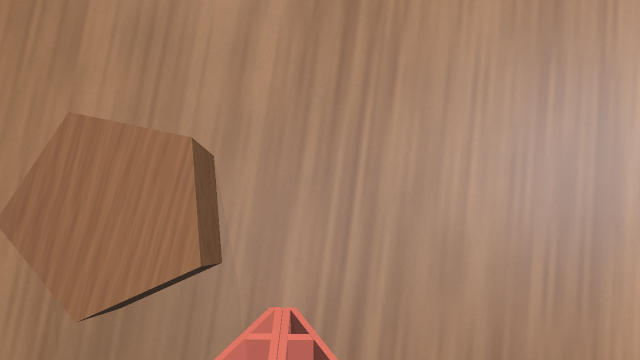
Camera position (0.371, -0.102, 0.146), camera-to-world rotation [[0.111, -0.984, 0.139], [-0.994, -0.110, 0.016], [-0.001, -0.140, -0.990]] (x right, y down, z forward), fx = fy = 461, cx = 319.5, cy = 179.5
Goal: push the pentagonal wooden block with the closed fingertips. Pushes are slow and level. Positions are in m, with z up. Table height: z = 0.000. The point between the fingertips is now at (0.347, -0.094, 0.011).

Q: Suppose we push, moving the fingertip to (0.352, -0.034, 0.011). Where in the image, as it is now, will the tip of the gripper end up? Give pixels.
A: (75, 287)

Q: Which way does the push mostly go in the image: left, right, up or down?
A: left

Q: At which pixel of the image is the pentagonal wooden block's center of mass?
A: (127, 213)

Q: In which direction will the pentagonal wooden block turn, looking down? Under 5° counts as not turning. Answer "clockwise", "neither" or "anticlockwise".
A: clockwise

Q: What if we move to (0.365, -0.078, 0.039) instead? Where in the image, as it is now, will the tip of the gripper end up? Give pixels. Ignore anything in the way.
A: (211, 259)

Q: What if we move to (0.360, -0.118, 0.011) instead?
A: (372, 290)

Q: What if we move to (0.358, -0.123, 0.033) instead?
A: (403, 310)

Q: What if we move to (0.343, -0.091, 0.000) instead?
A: (272, 334)
